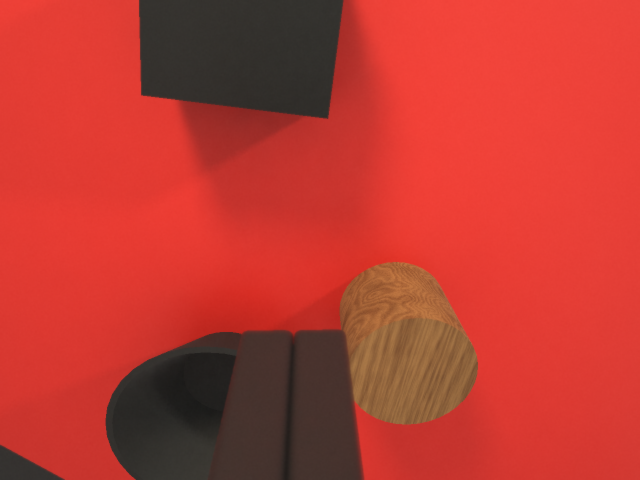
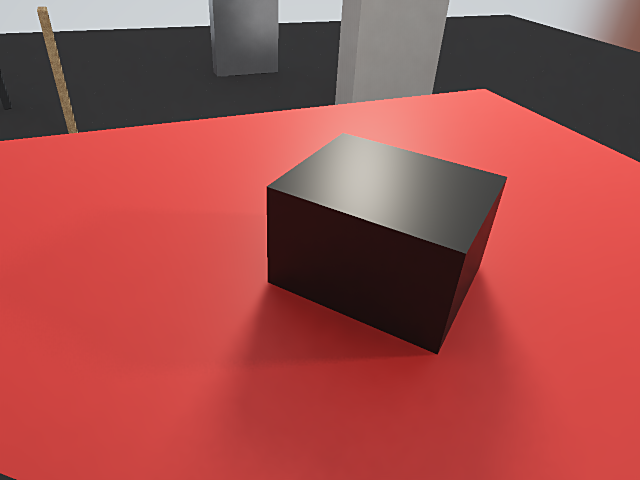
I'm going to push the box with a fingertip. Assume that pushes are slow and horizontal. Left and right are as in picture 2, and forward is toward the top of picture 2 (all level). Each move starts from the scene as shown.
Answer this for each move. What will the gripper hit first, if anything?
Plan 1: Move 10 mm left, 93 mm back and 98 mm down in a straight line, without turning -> The wooden cylinder
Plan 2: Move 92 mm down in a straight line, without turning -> Nothing
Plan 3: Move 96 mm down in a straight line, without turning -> Nothing
